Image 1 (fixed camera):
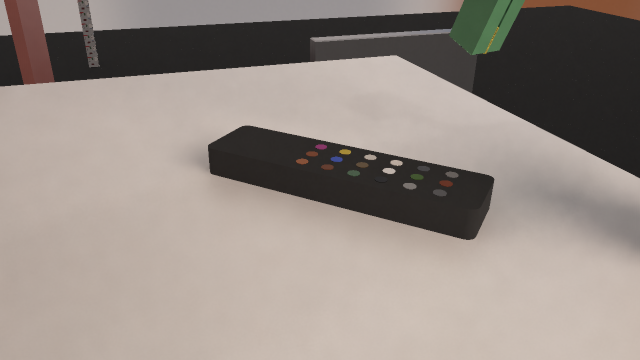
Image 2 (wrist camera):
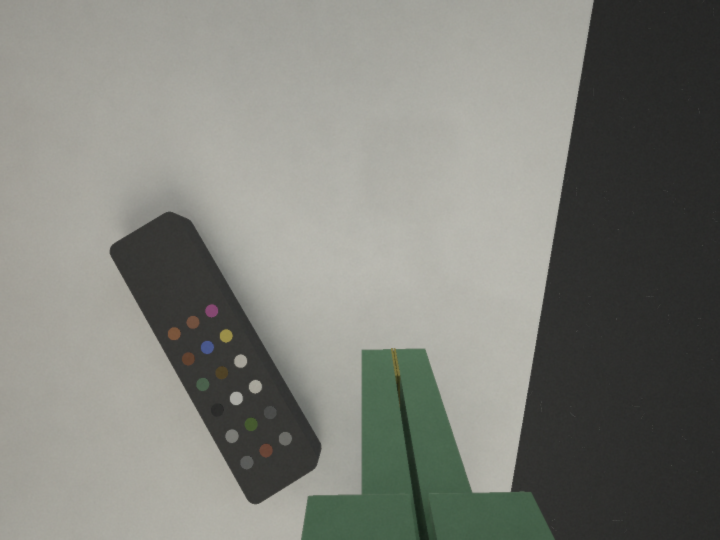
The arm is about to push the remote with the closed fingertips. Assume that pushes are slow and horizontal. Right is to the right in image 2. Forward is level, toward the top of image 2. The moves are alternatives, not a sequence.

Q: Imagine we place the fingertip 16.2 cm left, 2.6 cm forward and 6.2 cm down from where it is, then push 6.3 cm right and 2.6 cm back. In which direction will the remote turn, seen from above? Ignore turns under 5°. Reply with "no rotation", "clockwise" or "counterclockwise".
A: clockwise

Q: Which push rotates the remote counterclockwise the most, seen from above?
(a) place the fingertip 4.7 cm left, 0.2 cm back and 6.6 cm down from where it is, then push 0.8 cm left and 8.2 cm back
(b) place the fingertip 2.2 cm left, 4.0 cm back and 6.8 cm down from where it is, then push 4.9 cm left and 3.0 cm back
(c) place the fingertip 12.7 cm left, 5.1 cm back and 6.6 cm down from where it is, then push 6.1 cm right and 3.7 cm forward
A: (c)

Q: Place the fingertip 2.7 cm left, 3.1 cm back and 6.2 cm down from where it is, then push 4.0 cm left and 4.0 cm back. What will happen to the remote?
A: It slides, and turns clockwise by about 25° (seen from above).

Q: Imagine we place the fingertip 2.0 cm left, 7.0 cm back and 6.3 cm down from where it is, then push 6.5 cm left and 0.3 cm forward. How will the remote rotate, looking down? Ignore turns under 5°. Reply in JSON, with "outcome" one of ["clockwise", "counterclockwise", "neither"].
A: {"outcome": "clockwise"}
